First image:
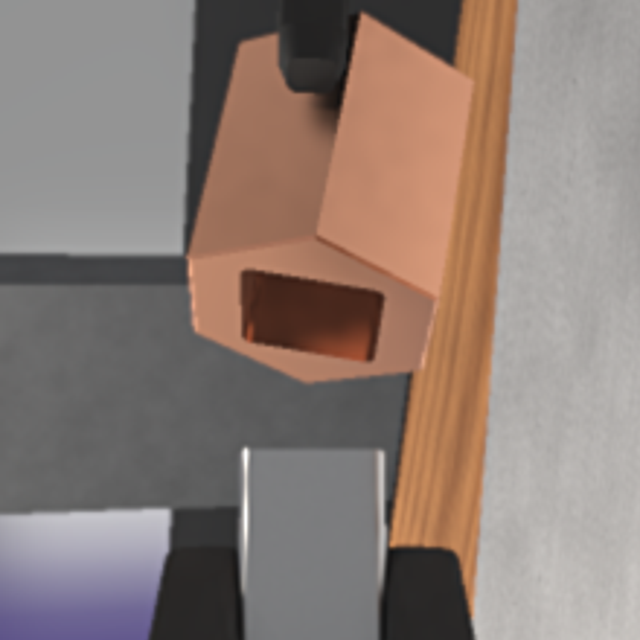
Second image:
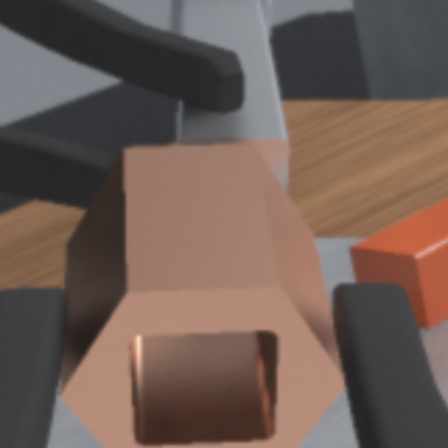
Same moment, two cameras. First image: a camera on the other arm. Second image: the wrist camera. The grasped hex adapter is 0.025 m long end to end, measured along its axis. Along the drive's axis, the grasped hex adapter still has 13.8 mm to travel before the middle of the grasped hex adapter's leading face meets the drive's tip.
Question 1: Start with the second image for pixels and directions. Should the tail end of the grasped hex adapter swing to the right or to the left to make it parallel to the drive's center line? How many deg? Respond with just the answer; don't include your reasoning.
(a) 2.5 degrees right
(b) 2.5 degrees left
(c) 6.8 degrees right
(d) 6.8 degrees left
b
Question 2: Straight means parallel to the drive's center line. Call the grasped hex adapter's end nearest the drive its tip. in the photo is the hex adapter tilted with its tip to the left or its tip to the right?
left
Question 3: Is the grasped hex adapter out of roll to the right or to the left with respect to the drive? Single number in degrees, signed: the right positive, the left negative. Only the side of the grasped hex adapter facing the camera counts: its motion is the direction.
-1.8
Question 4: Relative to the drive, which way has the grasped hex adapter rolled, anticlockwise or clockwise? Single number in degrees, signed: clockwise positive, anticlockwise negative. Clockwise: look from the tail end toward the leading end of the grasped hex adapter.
-1.8
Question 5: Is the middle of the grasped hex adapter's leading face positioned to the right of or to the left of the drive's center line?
Left
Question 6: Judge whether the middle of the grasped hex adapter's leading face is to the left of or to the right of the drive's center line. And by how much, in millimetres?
Left, 5 mm
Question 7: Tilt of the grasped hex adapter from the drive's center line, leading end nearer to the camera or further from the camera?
Nearer
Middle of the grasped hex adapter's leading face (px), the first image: (310, 317)
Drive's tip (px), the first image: (311, 475)
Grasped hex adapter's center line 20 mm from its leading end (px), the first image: (344, 144)
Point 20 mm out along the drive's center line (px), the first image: (311, 284)
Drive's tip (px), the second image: (232, 189)
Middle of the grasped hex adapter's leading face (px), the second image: (190, 237)
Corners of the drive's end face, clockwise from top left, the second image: (177, 136), (289, 138), (284, 240), (176, 239)
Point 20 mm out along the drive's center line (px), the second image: (238, 264)
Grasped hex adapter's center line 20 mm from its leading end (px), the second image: (201, 358)
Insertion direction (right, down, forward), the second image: [-0.02, -0.42, 0.91]
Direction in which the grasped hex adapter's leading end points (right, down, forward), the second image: [-0.07, -0.57, 0.82]
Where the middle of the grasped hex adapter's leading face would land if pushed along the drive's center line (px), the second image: (190, 187)
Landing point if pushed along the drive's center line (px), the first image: (310, 455)
